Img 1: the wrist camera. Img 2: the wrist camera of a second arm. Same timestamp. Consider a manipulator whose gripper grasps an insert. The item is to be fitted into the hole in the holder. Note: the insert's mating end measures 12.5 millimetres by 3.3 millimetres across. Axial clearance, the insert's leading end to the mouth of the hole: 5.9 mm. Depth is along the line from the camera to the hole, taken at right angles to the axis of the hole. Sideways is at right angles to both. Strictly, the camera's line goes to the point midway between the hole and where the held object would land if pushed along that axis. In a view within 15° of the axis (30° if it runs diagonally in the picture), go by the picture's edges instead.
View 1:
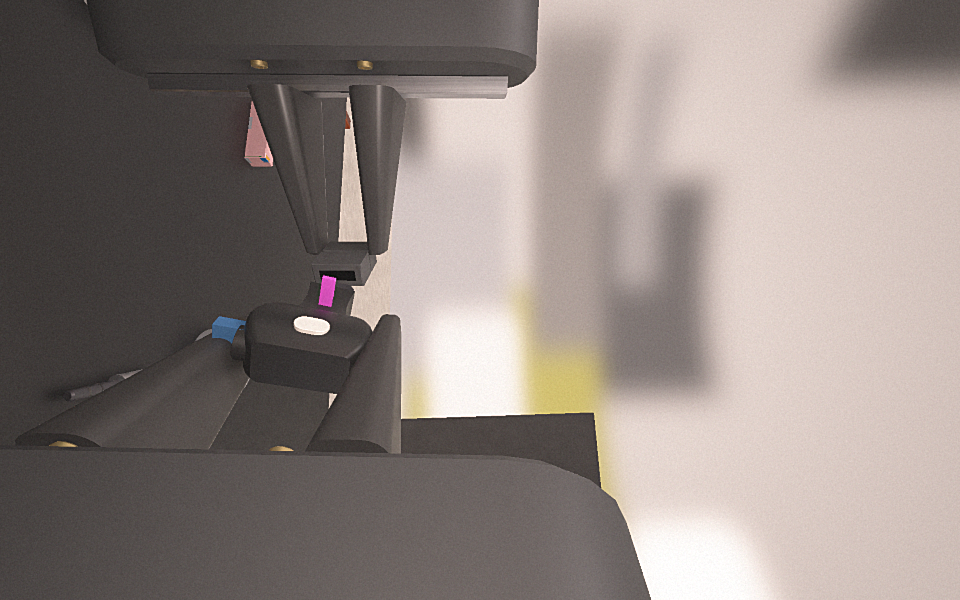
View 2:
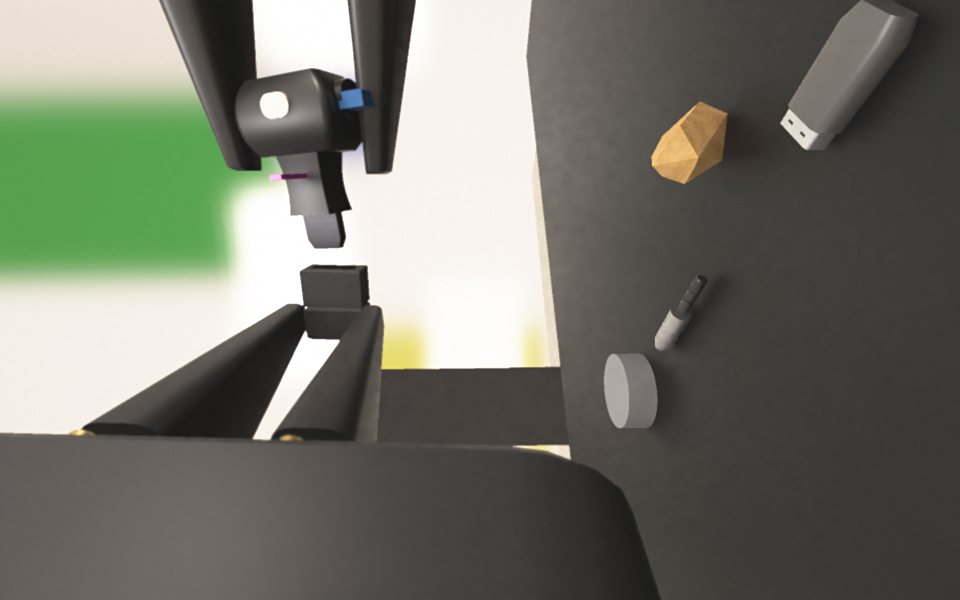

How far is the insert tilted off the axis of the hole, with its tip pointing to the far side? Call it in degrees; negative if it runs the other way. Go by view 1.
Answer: 4
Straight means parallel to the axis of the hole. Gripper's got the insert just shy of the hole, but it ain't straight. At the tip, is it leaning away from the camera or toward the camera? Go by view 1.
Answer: Away
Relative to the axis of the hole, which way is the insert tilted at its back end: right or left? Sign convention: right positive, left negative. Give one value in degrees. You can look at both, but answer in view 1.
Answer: 5
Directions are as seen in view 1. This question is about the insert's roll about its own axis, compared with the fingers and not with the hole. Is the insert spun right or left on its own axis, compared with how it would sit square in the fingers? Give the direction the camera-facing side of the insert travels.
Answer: right
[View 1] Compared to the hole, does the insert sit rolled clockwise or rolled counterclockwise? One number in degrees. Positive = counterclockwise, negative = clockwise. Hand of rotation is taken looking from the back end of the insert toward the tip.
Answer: -18
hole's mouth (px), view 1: [337, 275]
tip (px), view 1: [337, 285]
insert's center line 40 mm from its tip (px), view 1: [308, 351]
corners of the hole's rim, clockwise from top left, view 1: [318, 270], [354, 270], [356, 280], [321, 280]
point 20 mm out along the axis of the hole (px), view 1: [319, 302]
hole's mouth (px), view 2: [334, 267]
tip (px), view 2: [329, 248]
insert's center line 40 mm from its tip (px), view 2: [301, 110]
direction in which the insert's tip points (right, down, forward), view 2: [0.08, 0.95, 0.31]
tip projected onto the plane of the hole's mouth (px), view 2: [330, 266]
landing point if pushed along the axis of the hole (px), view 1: [342, 278]
